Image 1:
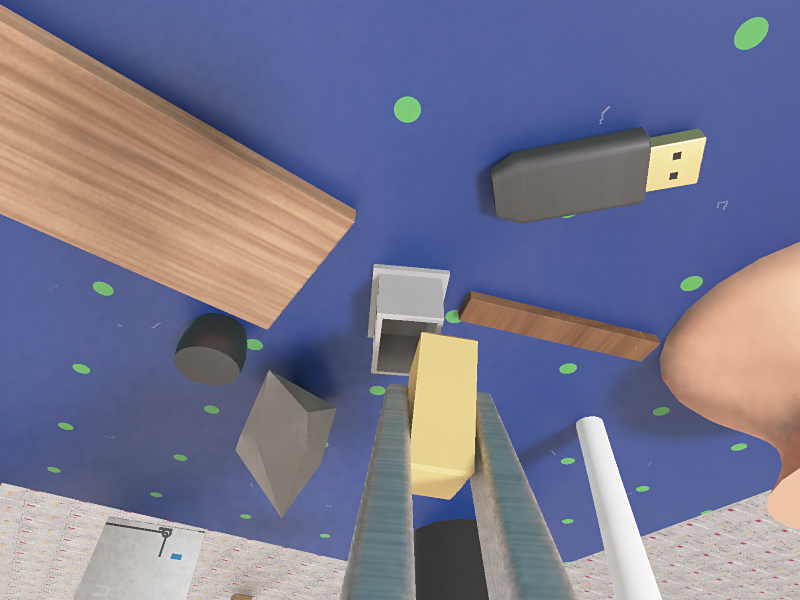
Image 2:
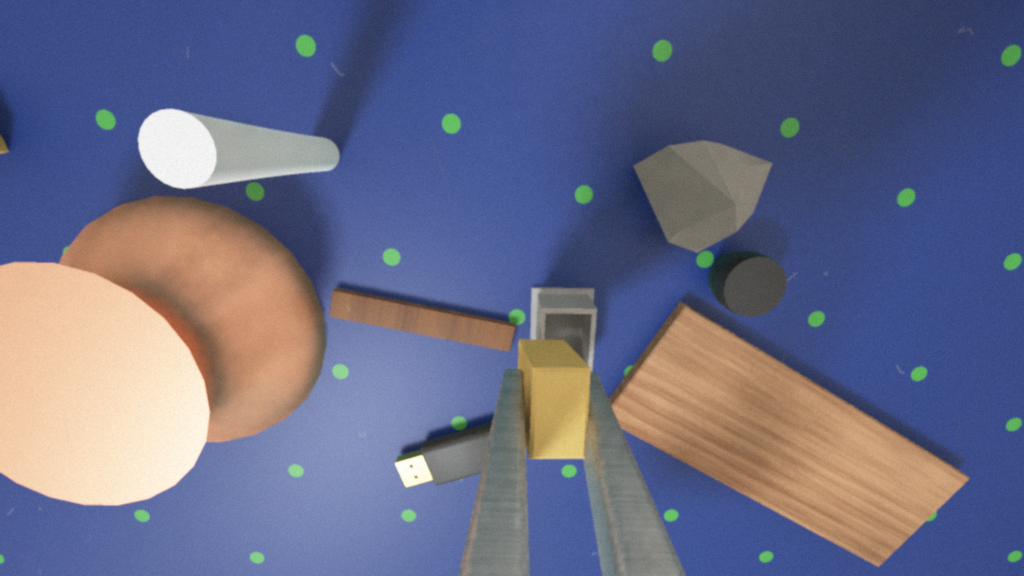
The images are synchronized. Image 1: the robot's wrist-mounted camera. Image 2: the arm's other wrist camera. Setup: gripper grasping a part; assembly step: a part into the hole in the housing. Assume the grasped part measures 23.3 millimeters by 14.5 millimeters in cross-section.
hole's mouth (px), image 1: (405, 348)
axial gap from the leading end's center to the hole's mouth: 7 mm
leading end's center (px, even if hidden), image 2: (539, 374)
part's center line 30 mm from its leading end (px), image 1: (433, 465)
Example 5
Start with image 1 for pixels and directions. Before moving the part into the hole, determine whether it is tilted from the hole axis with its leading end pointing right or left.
right
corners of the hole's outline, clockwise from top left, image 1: (382, 318), (437, 323), (425, 375), (376, 371)
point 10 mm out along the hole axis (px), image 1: (404, 376)
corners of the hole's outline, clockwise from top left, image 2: (545, 313), (592, 314), (587, 380), (542, 380)
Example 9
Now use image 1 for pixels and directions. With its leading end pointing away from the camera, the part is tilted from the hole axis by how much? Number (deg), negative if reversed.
-10
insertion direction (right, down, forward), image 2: [-0.01, -0.28, 0.96]
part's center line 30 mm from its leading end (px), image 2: (556, 408)
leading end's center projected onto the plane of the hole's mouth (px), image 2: (538, 365)
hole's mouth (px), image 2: (566, 347)
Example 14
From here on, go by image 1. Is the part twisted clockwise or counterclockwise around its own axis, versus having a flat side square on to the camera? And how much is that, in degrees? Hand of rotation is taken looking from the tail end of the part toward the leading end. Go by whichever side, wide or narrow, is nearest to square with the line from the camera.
clockwise, 8°
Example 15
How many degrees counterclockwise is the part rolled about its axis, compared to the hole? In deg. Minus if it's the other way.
-1
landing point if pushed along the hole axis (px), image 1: (440, 336)
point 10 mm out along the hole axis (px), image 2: (571, 360)
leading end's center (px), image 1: (441, 354)
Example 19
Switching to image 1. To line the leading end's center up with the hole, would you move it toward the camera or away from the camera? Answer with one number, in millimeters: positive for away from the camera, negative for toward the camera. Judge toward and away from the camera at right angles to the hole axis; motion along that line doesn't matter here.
5
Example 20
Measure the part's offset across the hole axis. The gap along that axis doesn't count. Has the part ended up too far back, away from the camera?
No
